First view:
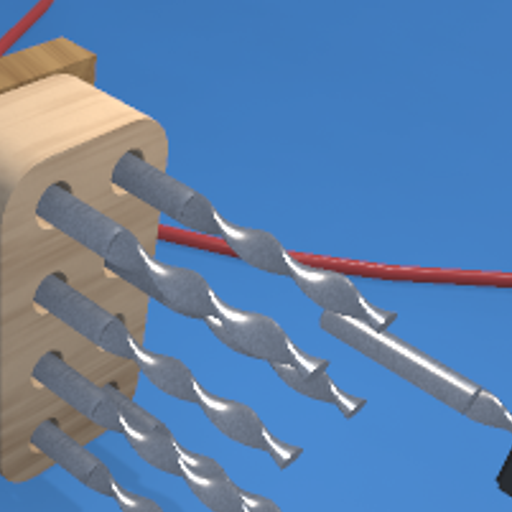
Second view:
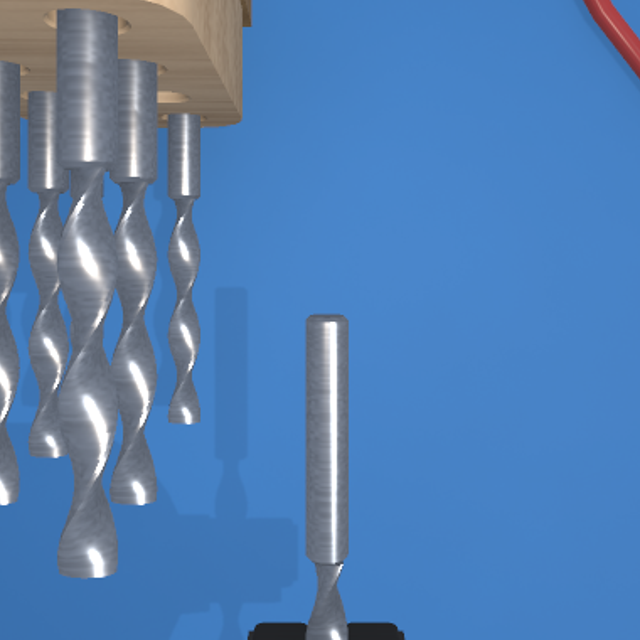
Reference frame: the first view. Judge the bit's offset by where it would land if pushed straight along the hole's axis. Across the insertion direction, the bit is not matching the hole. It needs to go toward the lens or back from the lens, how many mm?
Toward the lens, 12 mm.
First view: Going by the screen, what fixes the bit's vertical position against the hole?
Bring it lower
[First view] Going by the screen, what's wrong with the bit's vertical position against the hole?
It's high
